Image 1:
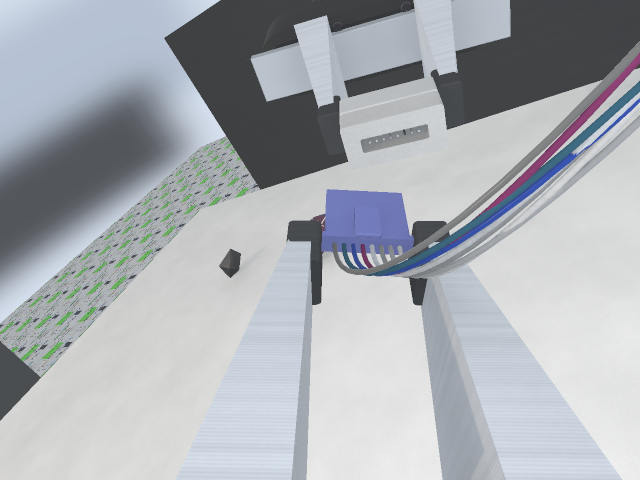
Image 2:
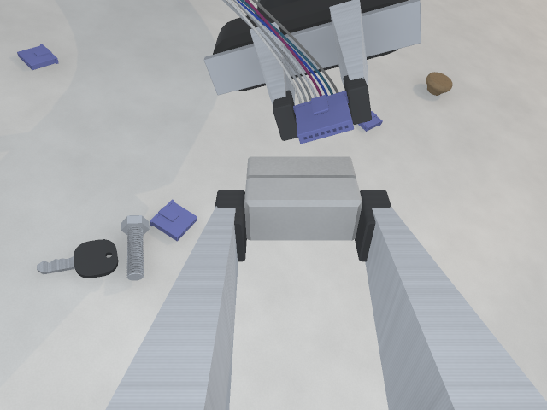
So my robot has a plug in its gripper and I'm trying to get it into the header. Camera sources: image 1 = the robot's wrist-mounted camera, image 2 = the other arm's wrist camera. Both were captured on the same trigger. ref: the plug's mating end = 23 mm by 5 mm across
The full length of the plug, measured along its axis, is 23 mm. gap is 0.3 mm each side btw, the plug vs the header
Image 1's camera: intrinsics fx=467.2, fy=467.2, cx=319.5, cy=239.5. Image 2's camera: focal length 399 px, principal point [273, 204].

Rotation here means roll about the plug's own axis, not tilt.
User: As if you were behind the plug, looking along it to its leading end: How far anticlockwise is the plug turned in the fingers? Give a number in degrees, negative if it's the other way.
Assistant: -3
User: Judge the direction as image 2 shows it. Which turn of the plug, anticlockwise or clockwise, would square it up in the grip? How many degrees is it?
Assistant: Clockwise, 3°
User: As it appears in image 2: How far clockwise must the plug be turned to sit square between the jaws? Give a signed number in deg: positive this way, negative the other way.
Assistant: +3
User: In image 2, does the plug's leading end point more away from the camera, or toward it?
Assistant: Toward
